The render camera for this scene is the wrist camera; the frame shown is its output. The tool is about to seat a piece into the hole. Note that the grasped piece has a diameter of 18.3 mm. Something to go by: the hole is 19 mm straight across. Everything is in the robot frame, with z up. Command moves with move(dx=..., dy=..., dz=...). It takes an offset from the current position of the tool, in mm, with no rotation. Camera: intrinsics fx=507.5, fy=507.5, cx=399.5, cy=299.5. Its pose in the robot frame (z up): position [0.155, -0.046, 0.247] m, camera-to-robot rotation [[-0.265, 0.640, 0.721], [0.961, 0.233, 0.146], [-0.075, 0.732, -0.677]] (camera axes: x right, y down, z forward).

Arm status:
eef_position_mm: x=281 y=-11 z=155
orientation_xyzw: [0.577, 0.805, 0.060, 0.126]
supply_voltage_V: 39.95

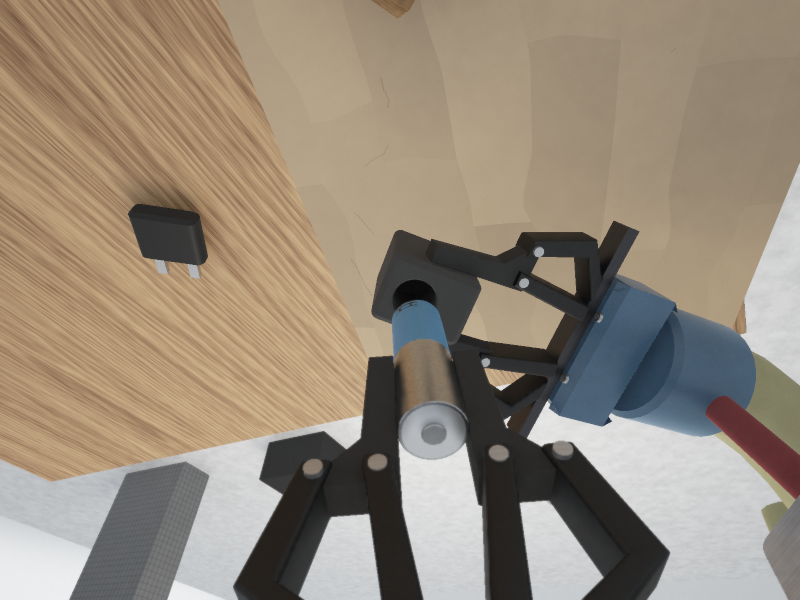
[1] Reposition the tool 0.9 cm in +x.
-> move(dx=9, dy=0, dz=0)
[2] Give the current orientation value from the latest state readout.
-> [0.577, 0.805, 0.060, 0.126]
